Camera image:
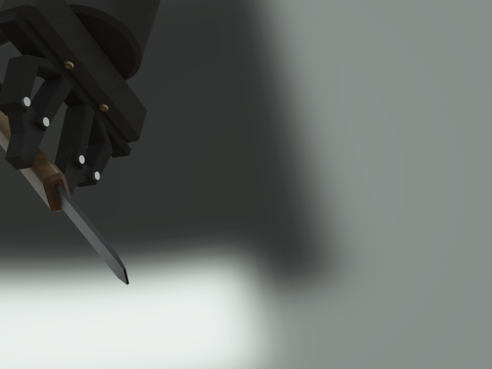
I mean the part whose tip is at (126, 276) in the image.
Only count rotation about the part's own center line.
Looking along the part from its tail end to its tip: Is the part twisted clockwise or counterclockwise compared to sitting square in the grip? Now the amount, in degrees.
23.9 degrees counterclockwise
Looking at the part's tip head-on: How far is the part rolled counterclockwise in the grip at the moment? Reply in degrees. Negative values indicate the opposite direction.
-23.9
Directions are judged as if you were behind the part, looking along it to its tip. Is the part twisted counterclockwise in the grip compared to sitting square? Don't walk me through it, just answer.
Yes
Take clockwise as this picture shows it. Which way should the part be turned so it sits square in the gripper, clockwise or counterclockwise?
Counterclockwise
